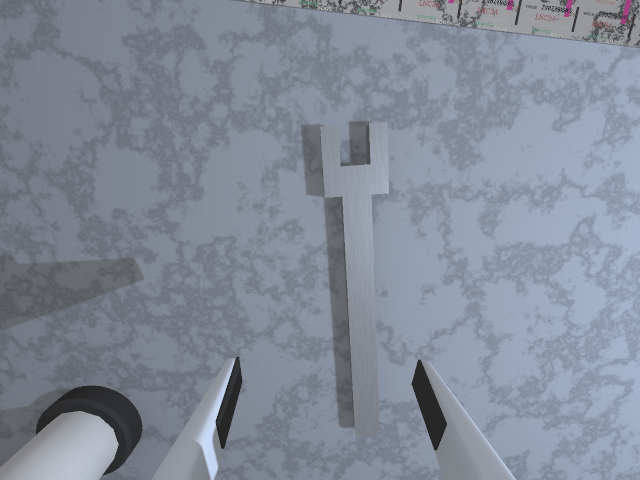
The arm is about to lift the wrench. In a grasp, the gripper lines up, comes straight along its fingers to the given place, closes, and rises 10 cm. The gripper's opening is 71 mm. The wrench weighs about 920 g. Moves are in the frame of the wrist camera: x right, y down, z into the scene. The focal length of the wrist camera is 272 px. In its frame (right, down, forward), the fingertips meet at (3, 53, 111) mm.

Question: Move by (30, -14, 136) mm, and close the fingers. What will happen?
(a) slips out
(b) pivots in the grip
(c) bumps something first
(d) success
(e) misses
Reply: d

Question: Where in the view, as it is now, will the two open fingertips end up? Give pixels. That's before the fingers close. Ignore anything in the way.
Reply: (317, 281) and (395, 283)
